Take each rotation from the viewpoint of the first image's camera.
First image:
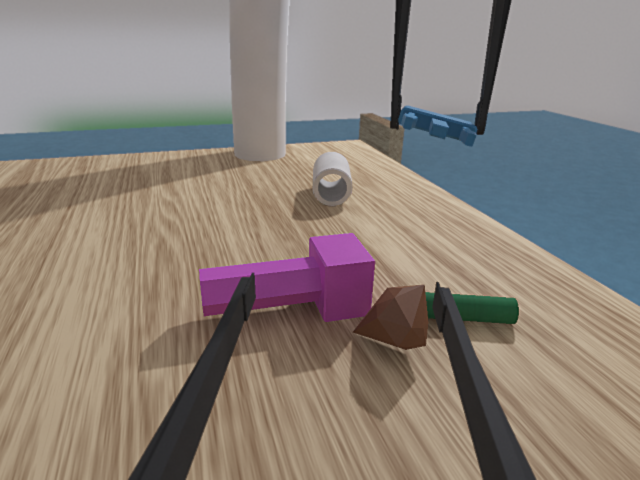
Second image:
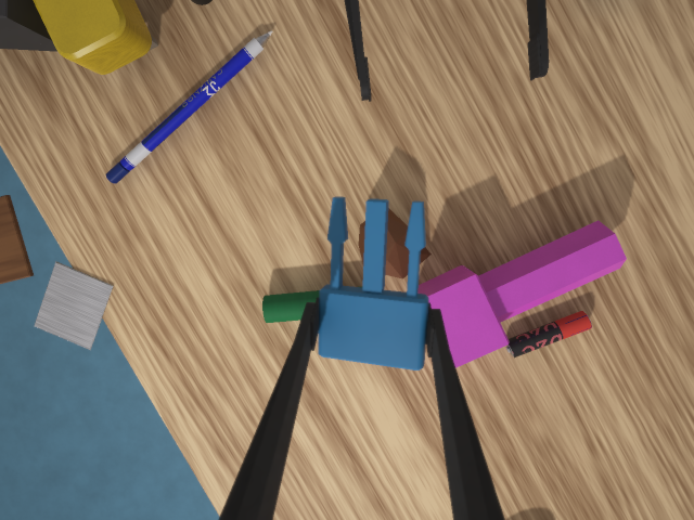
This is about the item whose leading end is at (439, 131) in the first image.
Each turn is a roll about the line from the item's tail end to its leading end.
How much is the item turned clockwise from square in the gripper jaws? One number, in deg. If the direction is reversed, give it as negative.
11.0

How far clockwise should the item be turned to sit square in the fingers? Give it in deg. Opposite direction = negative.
-11.0
